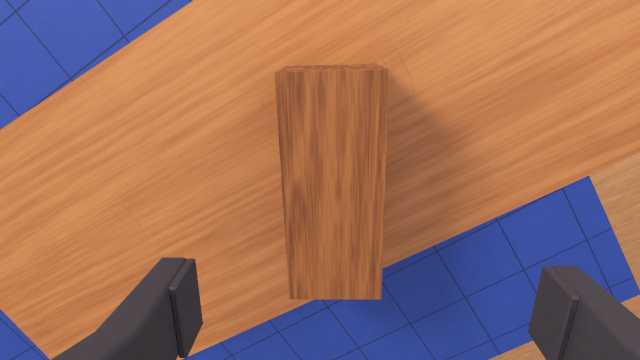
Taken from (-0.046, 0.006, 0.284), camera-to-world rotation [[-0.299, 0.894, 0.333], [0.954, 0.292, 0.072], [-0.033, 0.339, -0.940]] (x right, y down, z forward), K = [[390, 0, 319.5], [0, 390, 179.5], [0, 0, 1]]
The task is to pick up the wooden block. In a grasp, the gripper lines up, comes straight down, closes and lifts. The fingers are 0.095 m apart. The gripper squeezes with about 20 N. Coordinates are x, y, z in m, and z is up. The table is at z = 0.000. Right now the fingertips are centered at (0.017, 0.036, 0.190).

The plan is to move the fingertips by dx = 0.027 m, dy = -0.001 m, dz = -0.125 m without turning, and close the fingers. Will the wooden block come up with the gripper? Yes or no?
No

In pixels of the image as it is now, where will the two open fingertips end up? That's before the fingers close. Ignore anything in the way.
(255, 201) and (411, 204)

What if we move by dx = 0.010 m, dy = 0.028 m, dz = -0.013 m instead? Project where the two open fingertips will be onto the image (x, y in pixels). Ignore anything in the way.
(288, 313) and (578, 320)

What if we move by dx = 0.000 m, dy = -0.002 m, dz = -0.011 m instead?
(204, 268) and (510, 275)

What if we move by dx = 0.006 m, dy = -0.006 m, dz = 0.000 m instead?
(174, 302) and (503, 310)

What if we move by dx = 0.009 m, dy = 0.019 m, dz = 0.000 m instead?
(256, 334) and (579, 343)

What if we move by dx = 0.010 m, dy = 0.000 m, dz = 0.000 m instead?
(193, 318) and (517, 326)

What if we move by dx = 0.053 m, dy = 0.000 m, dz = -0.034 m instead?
(201, 343) and (432, 350)
